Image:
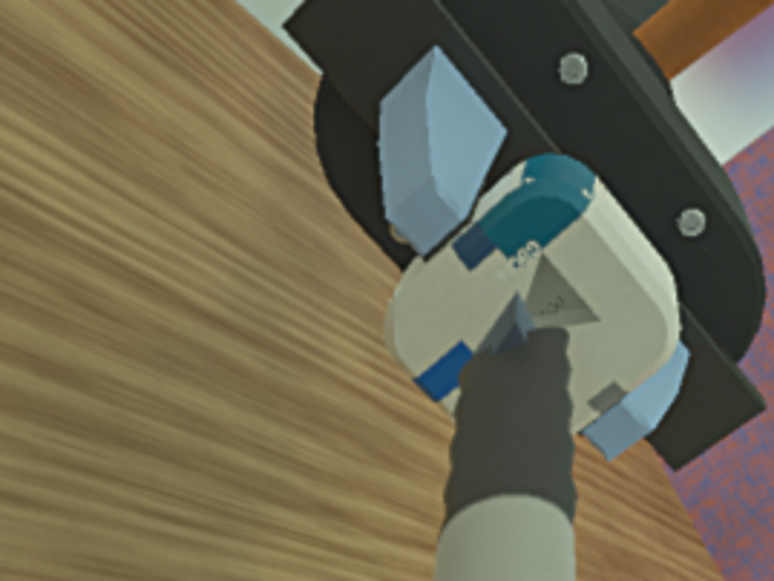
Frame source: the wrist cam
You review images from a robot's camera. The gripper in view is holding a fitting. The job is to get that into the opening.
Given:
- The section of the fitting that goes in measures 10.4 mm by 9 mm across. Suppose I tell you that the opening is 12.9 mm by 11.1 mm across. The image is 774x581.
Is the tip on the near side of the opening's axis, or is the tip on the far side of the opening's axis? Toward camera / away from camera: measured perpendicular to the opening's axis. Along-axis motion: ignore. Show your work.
Tip at [514, 334], opening at [552, 303]
Gap along the axis ≈ 18.4 mm
Pushed straight in, it lands at [524, 285]
Its miss has a component of 12.8 px to the near side
Scale that way ≈ 7.01 px/mm
Offset = 12.8 / 7.01 = 1.8 mm
Answer: near side
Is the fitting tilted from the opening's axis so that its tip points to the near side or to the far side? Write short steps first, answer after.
If it were straight, the fitting would be seen about 21° from end-on
It's seen about 25° from end-on
Its rear end leans 25 - 21 = 4° to the far side, so its tip points to the near side
Answer: near side
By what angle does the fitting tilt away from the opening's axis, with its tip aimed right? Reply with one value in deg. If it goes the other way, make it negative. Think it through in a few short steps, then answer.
Tip at [514, 334]
30 mm back along its center line: [508, 459]
If it were straight, that would be at [492, 442]
The difference has a component of 19.5 px right
At about 9.71 px/mm, that's 19.5 / 9.71 = 2.0 mm
Its rear end leans asin(2.0 / 30) = 4° that way, so its tip points left
Answer: -4
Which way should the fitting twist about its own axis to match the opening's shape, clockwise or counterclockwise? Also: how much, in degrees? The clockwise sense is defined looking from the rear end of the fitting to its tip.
counterclockwise, 16°
